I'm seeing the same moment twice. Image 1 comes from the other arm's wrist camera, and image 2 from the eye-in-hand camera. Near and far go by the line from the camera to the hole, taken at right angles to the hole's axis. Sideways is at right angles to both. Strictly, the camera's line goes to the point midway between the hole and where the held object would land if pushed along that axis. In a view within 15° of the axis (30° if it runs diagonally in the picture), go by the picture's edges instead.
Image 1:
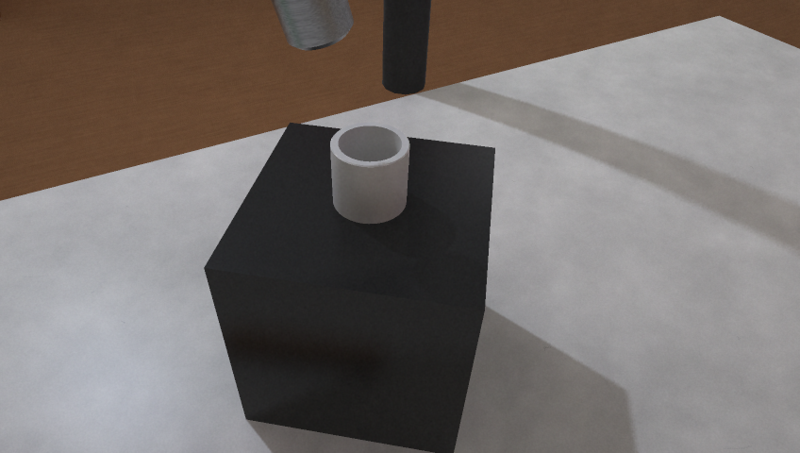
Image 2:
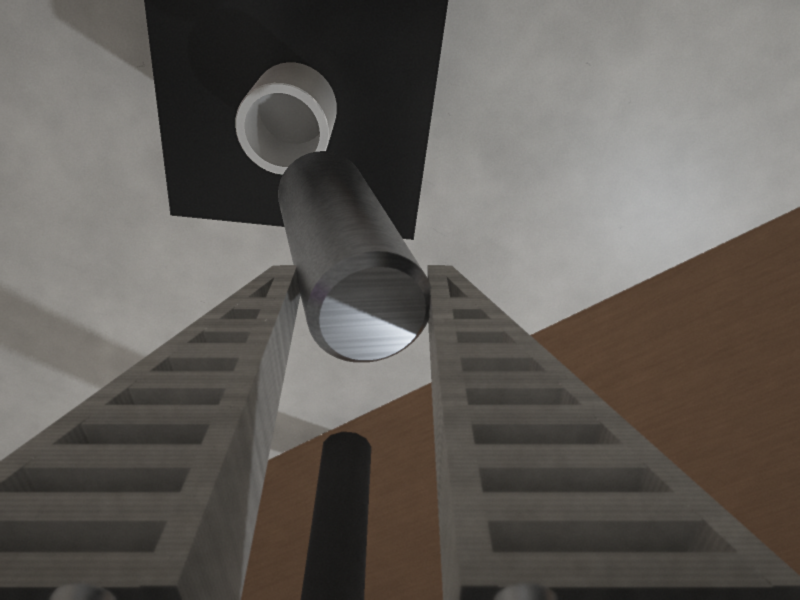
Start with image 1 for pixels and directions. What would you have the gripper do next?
Swing the gripped part's tail end 15° to the right, pivoting on its tip. Shift the gripped part 16.0 mm to the right and 5.5 mm nearer to the camera. Then slide it straight in.
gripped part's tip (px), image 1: (321, 35)
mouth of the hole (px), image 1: (370, 142)
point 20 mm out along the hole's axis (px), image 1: (370, 95)
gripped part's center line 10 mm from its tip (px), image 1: (312, 6)
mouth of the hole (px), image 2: (282, 131)
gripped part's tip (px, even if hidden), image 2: (321, 191)
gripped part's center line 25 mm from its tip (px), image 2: (336, 228)
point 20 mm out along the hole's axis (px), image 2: (270, 153)
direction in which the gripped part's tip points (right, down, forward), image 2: [-0.26, -0.49, 0.83]
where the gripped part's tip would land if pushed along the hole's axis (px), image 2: (334, 141)
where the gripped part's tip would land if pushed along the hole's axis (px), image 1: (327, 135)
